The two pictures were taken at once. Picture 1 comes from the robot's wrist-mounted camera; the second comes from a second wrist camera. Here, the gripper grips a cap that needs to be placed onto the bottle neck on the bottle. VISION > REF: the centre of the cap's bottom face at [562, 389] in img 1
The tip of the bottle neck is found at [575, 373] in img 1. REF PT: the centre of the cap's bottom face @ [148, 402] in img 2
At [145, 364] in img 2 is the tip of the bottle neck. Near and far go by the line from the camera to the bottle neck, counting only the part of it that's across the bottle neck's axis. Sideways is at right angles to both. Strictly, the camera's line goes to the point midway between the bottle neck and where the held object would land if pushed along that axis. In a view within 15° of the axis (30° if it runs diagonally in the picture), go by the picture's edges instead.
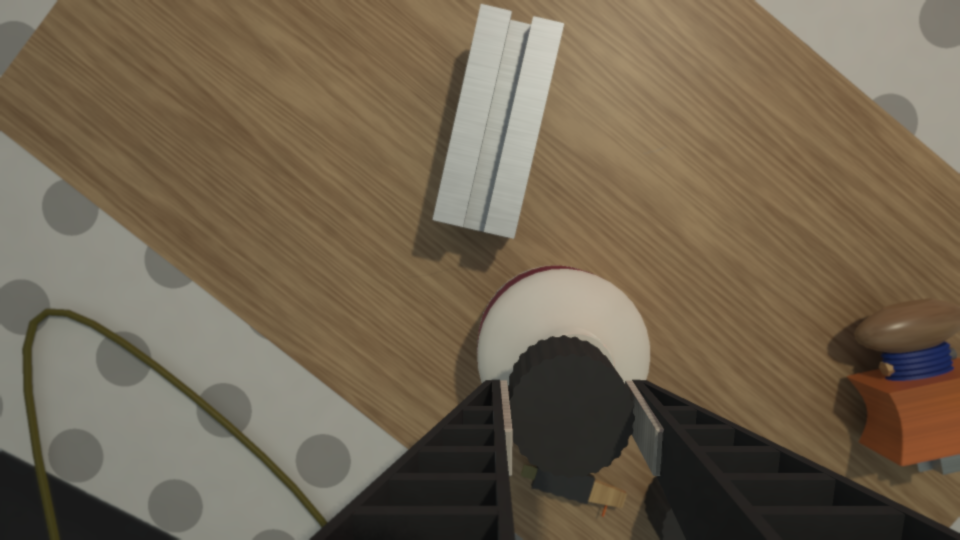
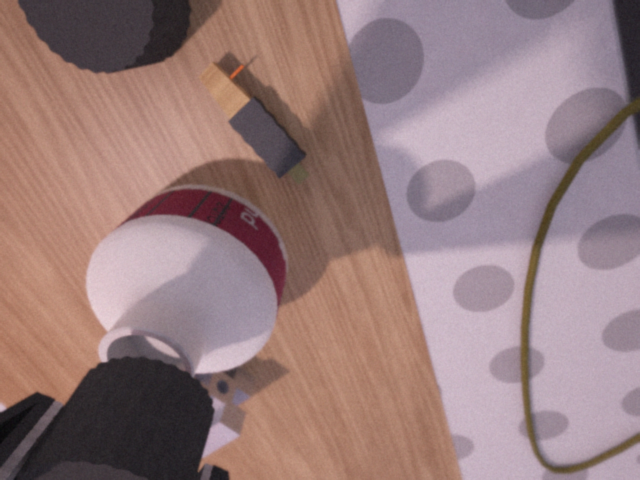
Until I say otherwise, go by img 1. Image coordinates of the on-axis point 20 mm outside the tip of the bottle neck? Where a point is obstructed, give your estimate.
[586, 390]

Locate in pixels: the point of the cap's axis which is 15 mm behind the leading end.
[567, 405]

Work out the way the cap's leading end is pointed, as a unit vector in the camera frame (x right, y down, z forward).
[0.05, -0.09, 1.00]

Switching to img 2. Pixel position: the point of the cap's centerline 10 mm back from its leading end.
[131, 440]

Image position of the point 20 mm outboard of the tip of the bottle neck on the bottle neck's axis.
[105, 431]

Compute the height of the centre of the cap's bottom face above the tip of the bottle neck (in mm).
11.1

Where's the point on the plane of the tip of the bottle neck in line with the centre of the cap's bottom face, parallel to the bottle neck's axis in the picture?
[167, 368]

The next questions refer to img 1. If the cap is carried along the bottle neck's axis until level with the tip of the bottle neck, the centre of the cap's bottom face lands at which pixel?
[557, 379]

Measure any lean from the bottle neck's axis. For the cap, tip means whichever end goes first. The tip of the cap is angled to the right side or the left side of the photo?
It is angled to the right side.
